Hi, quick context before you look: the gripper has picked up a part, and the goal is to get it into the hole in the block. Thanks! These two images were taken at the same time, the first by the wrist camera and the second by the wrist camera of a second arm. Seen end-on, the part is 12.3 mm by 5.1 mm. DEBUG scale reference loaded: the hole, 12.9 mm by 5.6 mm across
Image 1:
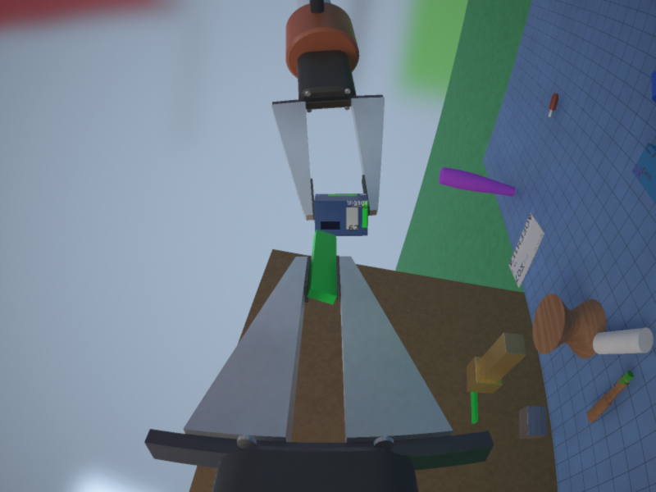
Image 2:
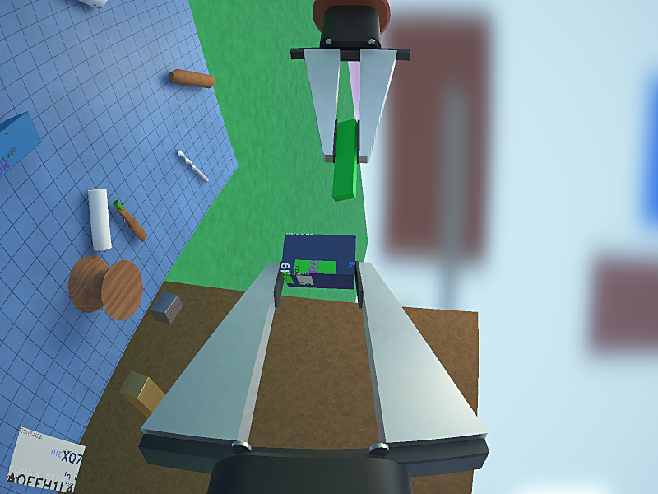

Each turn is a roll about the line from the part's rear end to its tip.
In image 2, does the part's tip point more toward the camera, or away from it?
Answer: Toward
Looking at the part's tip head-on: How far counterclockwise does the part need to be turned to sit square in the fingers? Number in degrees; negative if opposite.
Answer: -20
